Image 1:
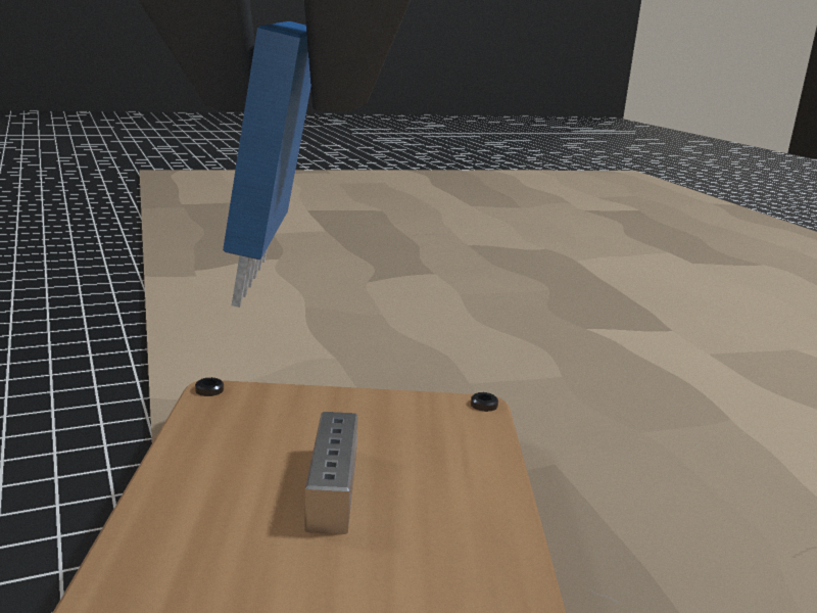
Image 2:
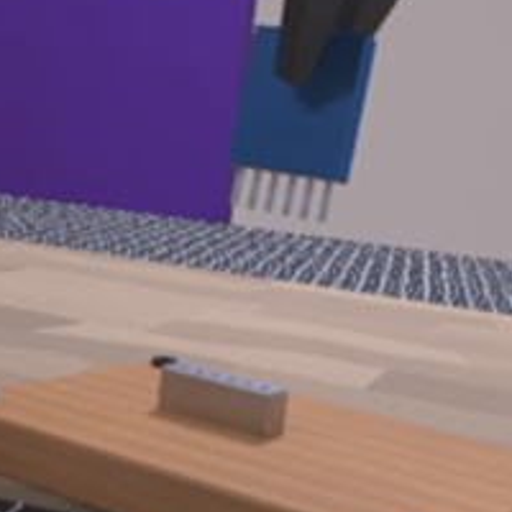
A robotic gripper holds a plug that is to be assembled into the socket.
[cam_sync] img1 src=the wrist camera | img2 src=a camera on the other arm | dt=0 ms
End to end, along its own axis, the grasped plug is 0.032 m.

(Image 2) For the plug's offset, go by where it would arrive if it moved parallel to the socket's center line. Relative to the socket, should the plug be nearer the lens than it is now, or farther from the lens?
Farther
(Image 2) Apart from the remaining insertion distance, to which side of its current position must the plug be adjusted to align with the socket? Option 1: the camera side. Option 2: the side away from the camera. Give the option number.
2
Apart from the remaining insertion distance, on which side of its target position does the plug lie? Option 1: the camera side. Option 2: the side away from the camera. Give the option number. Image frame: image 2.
1
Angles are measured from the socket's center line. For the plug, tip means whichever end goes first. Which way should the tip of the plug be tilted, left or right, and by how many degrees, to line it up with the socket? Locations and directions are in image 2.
Right, 6 degrees
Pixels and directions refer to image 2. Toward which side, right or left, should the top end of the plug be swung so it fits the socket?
left
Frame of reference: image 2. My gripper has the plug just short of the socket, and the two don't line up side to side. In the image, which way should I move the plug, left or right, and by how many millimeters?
Left, 6 mm
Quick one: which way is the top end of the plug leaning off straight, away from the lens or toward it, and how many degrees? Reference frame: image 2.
Away from the lens, 8°
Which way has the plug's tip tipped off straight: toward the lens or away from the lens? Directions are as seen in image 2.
Toward the lens, by 8°.
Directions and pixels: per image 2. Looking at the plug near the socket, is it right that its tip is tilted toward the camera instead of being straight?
Yes
